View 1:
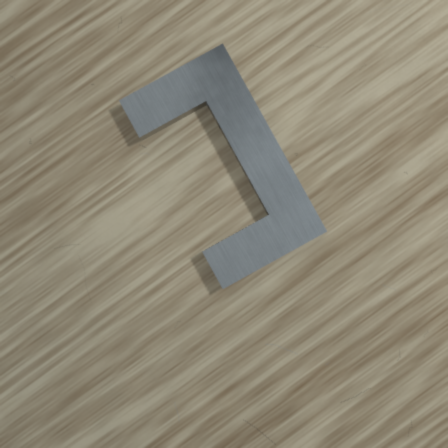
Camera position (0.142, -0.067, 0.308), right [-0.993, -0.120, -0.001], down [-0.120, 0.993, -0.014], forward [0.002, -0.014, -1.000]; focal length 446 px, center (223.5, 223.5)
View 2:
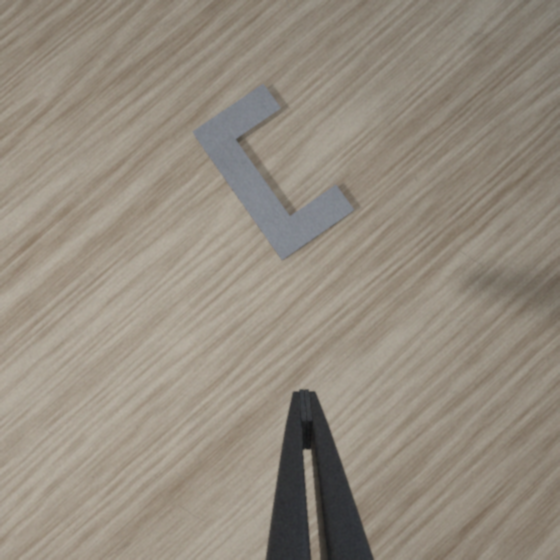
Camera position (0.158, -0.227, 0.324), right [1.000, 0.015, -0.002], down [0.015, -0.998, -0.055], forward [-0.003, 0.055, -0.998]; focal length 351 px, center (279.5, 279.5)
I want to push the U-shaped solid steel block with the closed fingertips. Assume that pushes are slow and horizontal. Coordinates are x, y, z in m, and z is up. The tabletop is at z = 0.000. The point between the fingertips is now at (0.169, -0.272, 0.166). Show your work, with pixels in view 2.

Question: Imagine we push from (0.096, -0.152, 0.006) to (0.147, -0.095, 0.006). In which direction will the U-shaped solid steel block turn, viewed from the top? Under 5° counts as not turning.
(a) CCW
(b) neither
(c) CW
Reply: Center of mass: (264, 178)
Path: (214, 216) to (270, 156)
Looking along the push, its line passes 0.009 m left of the center of mass.
Pushing on the left turns it clockwise.
Answer: c
